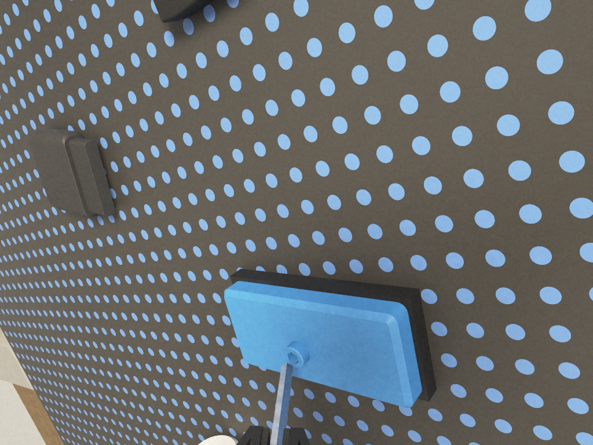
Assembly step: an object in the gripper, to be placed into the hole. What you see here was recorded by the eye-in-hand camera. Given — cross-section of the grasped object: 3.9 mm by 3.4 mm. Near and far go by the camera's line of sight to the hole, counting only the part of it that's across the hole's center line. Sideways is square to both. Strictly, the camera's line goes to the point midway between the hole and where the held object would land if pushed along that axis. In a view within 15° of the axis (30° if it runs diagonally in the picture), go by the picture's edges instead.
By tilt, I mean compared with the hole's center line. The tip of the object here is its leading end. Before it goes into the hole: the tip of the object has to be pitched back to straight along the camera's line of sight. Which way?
Toward the lens
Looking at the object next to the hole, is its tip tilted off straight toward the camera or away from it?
Its tip is tilted off away from the camera.
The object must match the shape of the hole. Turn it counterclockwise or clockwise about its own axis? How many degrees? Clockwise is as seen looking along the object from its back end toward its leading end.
Unclear from this view: somewhere between 5 degrees clockwise and 27 degrees counterclockwise. I'd look again from closer, or from another side.
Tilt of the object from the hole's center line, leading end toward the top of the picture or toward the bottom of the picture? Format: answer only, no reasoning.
Up
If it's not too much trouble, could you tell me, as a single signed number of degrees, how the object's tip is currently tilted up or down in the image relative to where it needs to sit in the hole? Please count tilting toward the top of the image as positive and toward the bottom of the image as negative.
+21°
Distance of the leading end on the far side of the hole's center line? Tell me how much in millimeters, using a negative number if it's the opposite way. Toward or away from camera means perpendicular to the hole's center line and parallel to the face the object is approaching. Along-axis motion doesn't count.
+0.9
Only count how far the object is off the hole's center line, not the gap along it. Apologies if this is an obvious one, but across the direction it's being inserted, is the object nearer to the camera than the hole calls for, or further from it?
further
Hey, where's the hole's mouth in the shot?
(292, 358)
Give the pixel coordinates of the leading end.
(287, 367)
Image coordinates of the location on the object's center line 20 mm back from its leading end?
(281, 411)
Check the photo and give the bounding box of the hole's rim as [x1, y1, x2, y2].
[287, 352, 298, 364]
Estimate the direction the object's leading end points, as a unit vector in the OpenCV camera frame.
[0.06, -0.32, 0.95]
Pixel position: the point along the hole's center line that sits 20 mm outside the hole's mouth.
(251, 399)
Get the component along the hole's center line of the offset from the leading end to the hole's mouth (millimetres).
3.4
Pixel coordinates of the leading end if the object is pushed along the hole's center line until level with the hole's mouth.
(293, 361)
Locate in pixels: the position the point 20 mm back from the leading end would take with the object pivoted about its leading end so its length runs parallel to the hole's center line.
(244, 410)
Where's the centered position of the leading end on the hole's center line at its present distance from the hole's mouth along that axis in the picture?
(286, 364)
